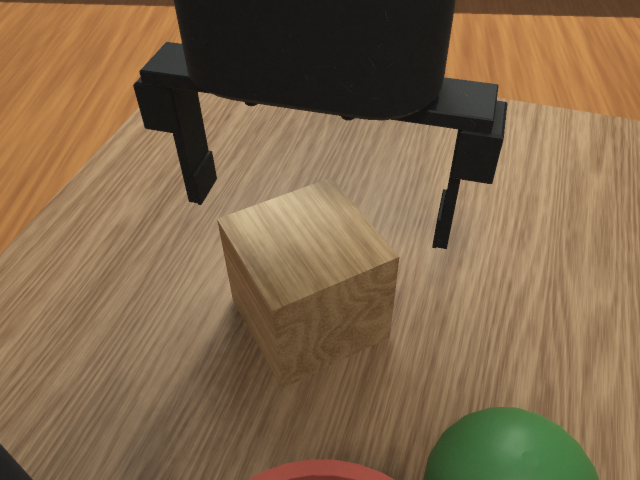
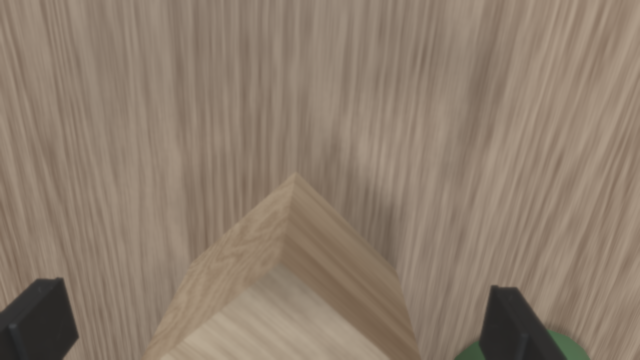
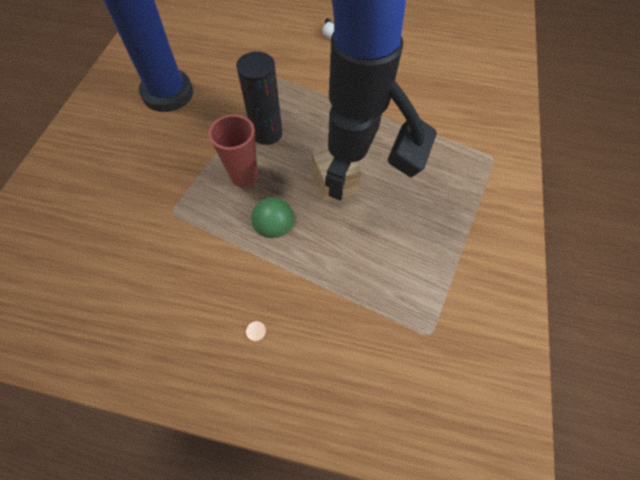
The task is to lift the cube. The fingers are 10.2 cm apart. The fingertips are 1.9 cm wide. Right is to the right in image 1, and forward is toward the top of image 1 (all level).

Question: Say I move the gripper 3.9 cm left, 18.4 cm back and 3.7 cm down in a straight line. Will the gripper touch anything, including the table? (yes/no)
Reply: yes
